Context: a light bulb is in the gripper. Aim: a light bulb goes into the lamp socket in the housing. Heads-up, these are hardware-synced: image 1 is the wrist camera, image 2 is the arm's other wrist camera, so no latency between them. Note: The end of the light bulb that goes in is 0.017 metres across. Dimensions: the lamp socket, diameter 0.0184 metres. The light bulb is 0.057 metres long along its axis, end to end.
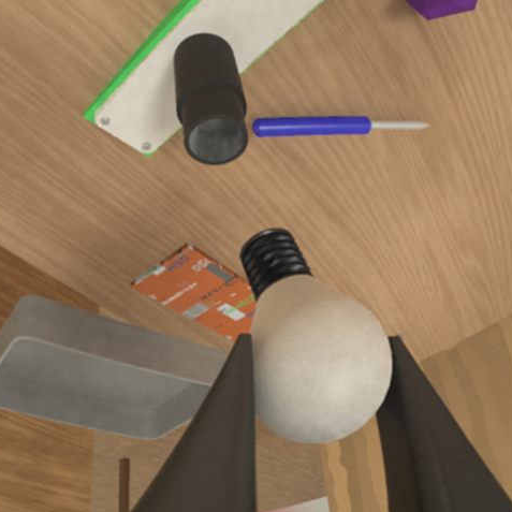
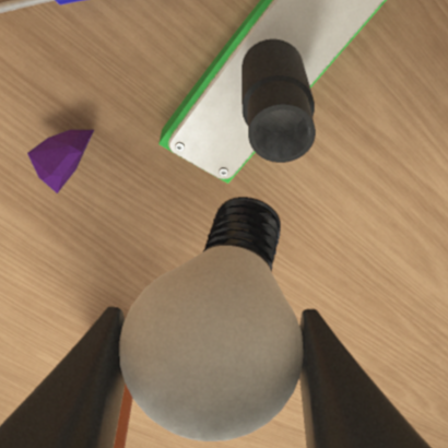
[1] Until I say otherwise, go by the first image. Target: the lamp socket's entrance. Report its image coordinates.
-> [216, 141]

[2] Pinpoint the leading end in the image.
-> [266, 247]

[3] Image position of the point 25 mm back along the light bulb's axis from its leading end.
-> [298, 320]

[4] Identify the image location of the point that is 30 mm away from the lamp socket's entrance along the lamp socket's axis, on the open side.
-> [224, 206]

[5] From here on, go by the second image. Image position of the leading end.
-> [249, 220]

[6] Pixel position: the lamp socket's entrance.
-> [282, 134]

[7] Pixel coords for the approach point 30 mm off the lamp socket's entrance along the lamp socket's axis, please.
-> [289, 191]

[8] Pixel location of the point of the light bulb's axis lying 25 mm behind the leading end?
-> [226, 299]

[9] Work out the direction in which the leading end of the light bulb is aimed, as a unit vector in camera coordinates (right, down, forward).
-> [0.21, -0.62, 0.76]

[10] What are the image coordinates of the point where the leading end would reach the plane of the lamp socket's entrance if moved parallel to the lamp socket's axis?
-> [247, 131]

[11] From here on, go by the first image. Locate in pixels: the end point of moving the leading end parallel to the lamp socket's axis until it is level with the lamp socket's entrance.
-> [248, 146]

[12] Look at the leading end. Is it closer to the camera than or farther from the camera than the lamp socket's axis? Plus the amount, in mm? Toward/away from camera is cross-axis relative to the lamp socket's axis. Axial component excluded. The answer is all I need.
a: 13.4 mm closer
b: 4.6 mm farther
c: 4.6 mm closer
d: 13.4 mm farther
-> b

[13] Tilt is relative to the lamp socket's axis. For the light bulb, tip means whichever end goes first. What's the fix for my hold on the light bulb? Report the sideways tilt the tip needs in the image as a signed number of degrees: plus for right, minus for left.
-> 13°

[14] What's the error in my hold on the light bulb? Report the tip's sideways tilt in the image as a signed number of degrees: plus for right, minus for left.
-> -13°

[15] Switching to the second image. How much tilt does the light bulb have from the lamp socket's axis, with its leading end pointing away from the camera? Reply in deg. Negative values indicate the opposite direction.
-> -3

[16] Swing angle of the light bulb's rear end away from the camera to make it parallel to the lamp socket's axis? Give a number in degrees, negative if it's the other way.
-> -3
